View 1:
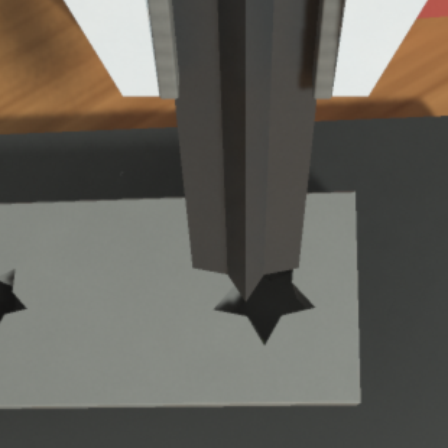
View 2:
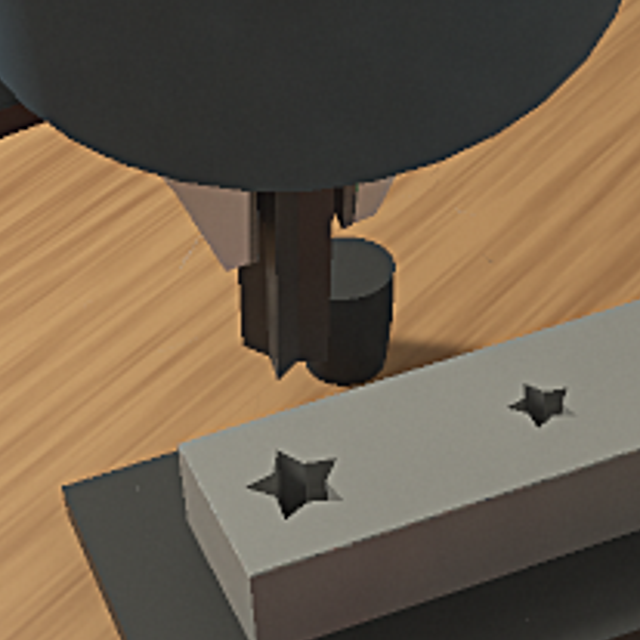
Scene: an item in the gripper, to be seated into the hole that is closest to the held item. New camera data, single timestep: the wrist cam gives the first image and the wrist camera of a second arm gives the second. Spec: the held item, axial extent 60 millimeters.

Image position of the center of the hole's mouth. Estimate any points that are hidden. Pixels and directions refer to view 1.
[263, 292]

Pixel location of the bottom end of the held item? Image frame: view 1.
[245, 256]

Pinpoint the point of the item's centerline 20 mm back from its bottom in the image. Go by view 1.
[245, 173]

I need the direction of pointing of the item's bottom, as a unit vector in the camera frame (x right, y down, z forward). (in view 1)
[0.00, 0.46, 0.89]

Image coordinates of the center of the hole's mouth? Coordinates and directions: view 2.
[297, 483]

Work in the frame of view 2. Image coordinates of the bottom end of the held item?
[287, 344]

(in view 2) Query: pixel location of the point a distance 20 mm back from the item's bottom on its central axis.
[287, 285]

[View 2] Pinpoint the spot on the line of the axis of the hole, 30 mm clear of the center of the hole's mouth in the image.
[288, 364]

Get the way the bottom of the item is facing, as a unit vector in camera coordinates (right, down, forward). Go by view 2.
[0.13, 0.47, 0.87]

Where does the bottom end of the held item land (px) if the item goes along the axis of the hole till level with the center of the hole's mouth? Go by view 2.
[297, 483]

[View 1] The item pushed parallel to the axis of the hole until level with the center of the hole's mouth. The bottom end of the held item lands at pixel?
[263, 291]

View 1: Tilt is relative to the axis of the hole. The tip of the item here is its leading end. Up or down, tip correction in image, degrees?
Up 21°

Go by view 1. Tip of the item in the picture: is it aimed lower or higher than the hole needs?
lower

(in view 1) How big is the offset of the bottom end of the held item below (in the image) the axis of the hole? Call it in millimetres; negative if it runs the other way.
-0.1
